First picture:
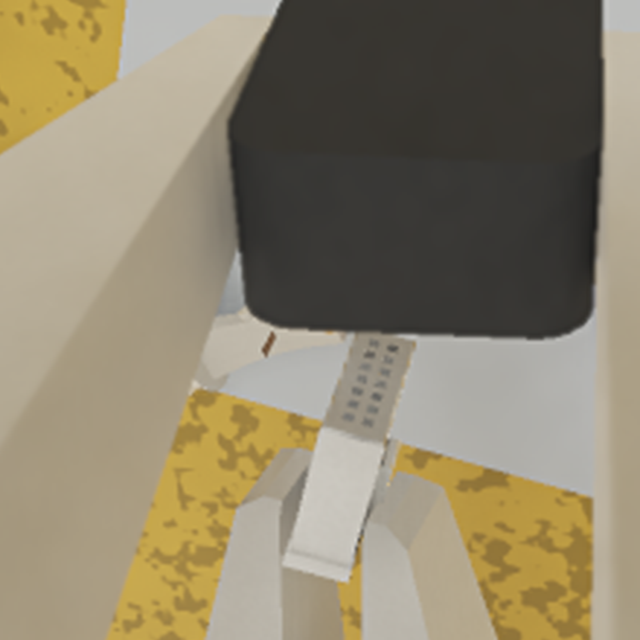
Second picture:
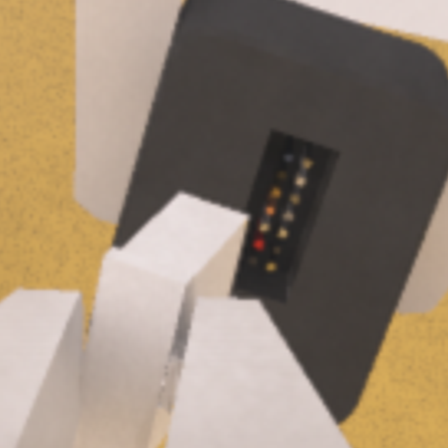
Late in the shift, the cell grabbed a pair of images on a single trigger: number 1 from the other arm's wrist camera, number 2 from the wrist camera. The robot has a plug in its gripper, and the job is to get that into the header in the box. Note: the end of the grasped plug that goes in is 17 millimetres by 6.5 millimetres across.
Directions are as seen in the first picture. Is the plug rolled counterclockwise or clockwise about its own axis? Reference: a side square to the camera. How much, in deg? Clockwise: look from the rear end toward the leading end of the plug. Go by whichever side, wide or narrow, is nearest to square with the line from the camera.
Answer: 2 deg counterclockwise

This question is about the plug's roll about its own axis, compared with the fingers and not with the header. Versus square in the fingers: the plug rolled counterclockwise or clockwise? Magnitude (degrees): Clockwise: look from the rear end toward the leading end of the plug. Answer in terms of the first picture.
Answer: 12 deg clockwise

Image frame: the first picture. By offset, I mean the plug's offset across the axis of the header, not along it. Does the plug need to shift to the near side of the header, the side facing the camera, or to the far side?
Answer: near

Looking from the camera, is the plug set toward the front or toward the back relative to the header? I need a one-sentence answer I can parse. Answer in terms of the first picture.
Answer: It is set toward the back.

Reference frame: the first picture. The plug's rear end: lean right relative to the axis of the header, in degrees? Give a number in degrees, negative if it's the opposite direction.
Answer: -14

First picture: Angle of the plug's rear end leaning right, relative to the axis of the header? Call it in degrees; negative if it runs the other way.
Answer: -14

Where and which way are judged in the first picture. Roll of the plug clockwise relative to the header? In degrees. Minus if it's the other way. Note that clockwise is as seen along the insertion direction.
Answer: -4

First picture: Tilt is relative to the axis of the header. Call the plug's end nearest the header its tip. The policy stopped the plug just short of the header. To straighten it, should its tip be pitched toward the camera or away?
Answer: Its tip should be pitched away from the camera.

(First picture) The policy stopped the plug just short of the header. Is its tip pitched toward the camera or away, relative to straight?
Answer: Its tip is pitched toward the camera.
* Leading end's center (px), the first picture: [371, 381]
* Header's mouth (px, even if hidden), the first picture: [436, 231]
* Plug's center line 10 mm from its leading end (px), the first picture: [352, 451]
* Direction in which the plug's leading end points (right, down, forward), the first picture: [0.28, -0.80, -0.53]
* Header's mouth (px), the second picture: [279, 219]
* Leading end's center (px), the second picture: [195, 287]
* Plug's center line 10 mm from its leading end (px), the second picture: [159, 328]
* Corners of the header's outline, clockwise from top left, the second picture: [271, 128], [340, 151], [286, 304], [220, 283]
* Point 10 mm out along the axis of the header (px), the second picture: [275, 259]
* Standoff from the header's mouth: 19.4 mm
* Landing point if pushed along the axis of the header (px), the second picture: [210, 206]
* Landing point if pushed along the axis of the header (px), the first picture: [363, 222]

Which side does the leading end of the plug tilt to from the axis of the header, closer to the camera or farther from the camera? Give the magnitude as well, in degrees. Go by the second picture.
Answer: 2 deg farther

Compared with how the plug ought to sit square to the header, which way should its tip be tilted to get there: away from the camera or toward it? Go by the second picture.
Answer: Toward it
